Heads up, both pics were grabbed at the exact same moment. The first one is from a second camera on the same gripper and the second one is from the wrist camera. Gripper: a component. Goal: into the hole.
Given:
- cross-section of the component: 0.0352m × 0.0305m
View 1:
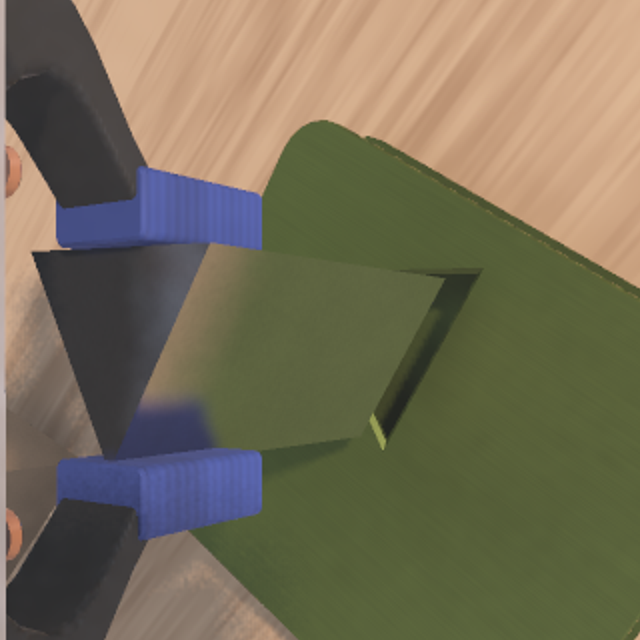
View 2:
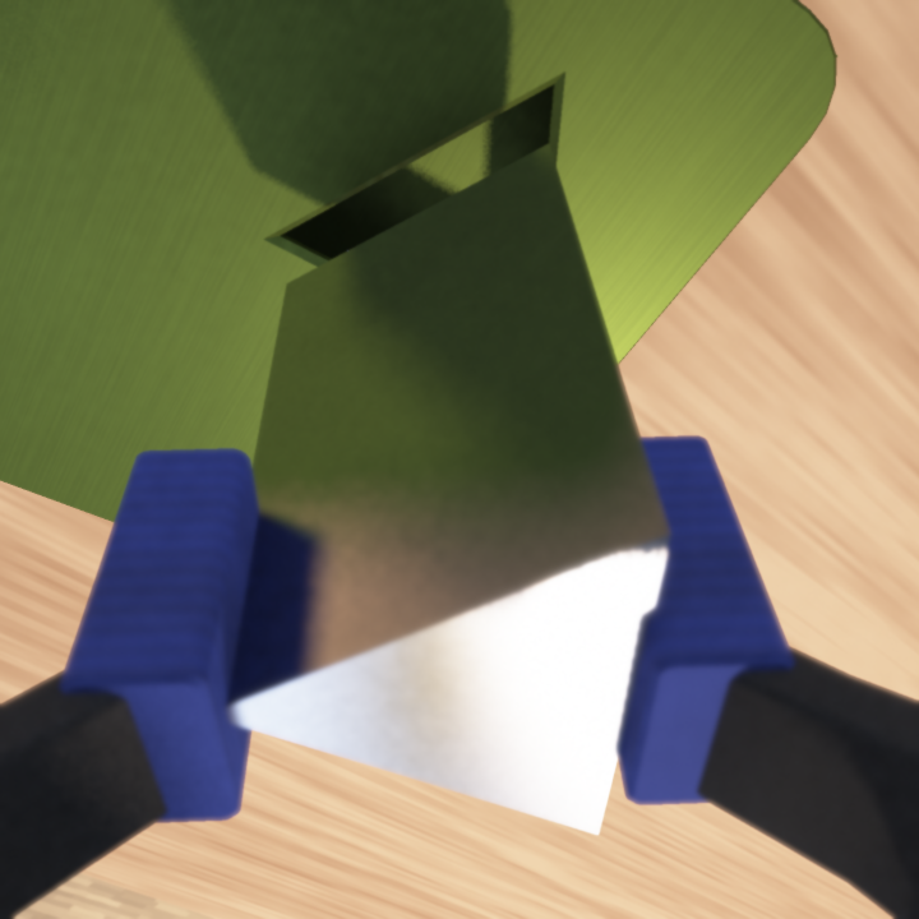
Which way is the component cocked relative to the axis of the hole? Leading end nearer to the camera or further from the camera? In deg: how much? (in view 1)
0°
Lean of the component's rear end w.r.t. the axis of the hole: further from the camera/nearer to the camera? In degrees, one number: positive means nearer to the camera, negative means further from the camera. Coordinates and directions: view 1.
0
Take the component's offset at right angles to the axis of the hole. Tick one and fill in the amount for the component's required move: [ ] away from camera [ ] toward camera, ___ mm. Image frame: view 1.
Away from camera, 1 mm
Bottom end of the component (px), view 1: [363, 332]
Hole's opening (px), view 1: [386, 330]
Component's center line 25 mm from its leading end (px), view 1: [283, 329]
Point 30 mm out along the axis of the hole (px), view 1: [297, 326]
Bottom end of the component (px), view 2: [453, 284]
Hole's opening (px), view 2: [454, 240]
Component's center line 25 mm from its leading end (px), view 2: [463, 404]
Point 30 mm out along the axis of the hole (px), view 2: [466, 369]
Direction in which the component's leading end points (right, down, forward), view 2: [-0.04, -0.64, 0.77]
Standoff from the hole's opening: 10 mm
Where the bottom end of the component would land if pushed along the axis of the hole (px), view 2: [450, 246]
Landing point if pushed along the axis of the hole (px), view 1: [390, 333]
